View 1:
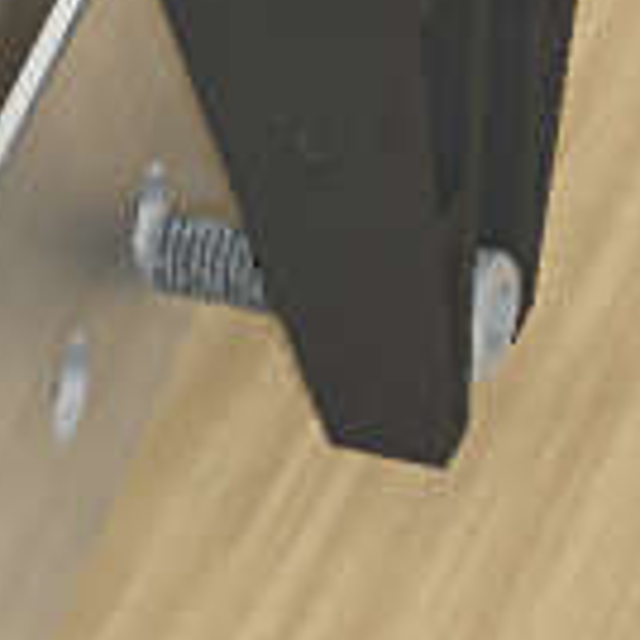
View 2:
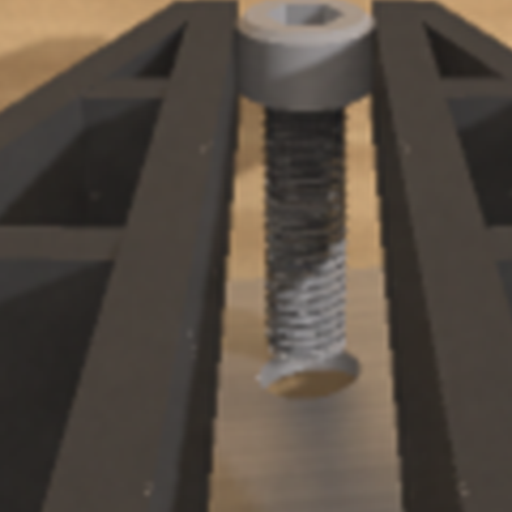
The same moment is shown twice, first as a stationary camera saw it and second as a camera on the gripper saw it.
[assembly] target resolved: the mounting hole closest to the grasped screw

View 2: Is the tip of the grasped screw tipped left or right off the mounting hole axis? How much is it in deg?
Left, 6°
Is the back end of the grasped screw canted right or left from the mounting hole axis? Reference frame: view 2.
Right
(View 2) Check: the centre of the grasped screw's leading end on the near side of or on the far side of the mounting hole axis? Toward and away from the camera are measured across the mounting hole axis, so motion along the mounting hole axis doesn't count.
Far side
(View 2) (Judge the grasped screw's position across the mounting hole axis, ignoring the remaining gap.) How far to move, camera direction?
3.5 mm toward the camera.
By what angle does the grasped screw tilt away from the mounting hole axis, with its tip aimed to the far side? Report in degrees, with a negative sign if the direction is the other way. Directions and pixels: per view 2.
+1
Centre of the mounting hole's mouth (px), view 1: (149, 214)
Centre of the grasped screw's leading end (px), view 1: (160, 251)
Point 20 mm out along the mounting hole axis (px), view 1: (429, 251)
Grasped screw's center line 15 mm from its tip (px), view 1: (361, 292)
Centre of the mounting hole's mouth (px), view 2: (310, 372)
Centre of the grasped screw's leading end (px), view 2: (305, 343)
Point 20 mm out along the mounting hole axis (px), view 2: (279, 110)
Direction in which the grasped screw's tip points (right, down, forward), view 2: [0.00, 0.94, 0.33]
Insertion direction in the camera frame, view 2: [0.10, 0.94, 0.32]
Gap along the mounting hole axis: 0.4 mm
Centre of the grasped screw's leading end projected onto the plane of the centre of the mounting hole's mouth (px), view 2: (306, 348)
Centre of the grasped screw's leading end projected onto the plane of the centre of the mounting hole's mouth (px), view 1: (154, 250)
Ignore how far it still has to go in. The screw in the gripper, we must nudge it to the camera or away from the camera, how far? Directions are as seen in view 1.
To the camera, 2.5 mm.
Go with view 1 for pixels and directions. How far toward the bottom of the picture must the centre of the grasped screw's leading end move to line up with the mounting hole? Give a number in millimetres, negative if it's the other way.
-2.5
